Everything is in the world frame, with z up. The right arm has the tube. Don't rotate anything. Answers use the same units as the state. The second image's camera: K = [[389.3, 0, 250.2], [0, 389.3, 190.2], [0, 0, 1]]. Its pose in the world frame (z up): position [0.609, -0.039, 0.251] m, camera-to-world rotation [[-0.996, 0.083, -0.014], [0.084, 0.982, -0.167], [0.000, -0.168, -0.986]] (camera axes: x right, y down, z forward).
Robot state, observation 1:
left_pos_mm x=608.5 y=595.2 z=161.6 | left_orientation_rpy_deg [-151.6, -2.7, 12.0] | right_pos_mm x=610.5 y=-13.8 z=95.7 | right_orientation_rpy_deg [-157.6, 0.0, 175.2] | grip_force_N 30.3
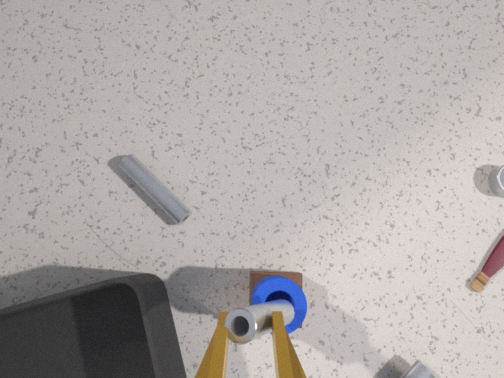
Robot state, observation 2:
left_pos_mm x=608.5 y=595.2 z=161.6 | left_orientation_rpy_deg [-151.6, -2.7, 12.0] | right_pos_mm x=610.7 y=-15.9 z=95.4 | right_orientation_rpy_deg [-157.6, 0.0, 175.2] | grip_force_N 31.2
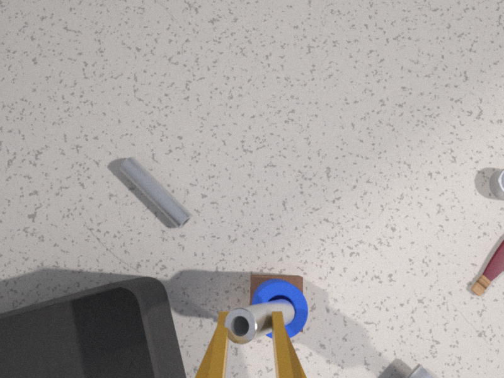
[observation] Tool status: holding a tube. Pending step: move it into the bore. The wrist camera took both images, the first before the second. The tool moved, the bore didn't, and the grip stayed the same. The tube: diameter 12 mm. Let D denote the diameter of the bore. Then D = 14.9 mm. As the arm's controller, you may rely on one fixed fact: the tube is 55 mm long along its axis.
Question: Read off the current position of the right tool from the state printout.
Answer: x=610.7 y=-15.9 z=95.4
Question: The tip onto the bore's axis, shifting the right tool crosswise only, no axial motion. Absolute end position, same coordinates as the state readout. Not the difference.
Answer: x=610.8 y=-15.3 z=95.4
